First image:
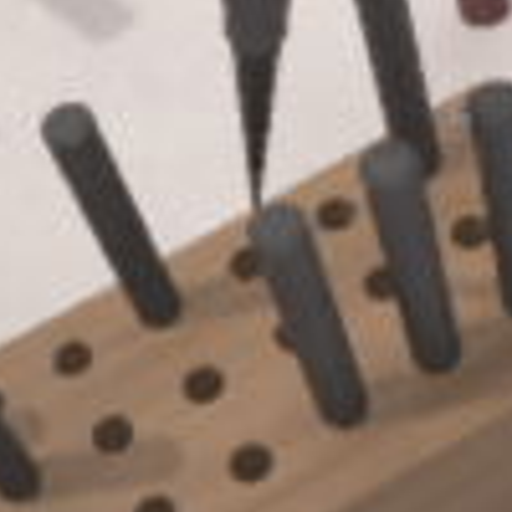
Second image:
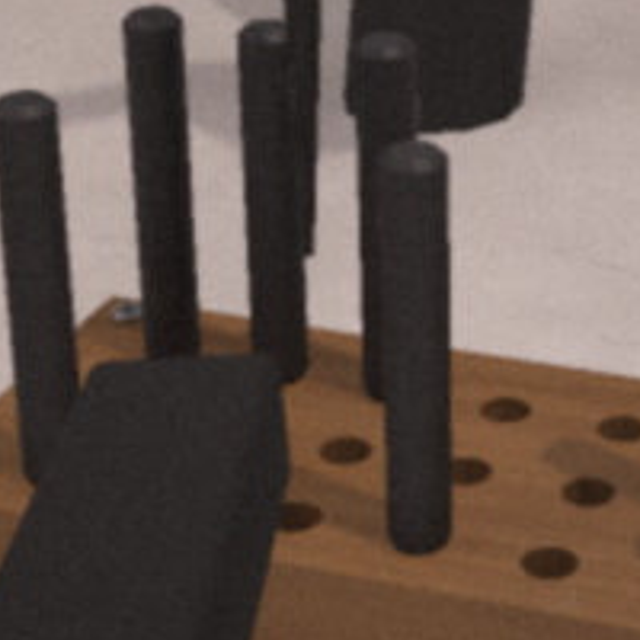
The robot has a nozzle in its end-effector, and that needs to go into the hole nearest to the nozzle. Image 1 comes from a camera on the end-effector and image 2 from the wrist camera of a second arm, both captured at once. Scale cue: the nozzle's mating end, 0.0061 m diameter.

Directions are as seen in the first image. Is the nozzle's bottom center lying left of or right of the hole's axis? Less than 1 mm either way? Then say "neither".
right
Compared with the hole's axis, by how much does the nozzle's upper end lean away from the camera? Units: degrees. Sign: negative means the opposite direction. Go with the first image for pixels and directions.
-14
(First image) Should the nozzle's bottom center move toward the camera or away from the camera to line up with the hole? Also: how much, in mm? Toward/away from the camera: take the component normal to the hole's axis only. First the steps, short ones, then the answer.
The first image: bottom at (256, 204), hole at (295, 333)
The second image: bottom at (309, 256), hole at (345, 450)
Let g be the gap along the axis, d the offset away from the first image's camera, and s the offset to the right in the first image
s ≈ 1.5 mm
In the first image it looks 18.5 mm out along the axis: 0.54 g + 0.84 d = 18.5
In the second image it looks 22.6 mm out along the axis: 0.86 g - 0.43 d + 0.28 s = 22.6
Solving: g = 27.9 mm, d = 4.1 mm
Final answer: toward, 4.1 mm
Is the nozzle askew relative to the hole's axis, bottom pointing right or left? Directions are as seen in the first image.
left
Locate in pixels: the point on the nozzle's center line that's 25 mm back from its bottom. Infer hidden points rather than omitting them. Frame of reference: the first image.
(256, 116)
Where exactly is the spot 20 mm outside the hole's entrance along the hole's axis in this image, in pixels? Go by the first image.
(266, 261)
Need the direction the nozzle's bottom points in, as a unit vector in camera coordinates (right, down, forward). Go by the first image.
[0.00, 0.57, 0.82]
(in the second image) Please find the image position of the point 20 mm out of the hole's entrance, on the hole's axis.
(341, 305)
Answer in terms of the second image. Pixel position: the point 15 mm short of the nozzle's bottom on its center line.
(306, 128)
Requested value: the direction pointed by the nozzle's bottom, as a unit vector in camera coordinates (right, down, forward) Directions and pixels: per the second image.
[0.02, 1.00, 0.10]
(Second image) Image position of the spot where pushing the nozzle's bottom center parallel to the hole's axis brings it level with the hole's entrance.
(317, 463)
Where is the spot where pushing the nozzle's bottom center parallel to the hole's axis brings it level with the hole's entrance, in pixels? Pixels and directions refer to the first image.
(296, 308)
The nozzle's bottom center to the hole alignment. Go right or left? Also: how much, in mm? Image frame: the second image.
right, 3.5 mm
